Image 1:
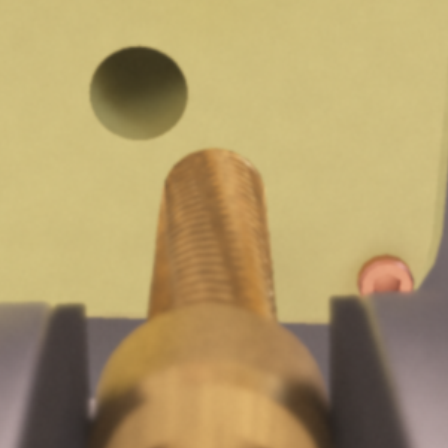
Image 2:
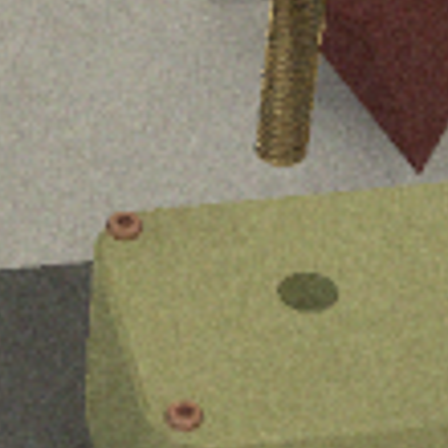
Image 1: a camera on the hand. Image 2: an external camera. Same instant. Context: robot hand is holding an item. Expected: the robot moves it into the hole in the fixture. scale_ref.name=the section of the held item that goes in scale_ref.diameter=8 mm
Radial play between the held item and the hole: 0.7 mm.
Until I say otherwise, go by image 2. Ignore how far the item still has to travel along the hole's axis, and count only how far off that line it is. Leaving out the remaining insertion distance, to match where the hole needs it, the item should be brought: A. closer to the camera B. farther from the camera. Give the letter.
B
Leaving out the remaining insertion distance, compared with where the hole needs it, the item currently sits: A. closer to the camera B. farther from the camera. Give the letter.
A
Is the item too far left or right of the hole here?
left
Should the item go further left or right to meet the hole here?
right
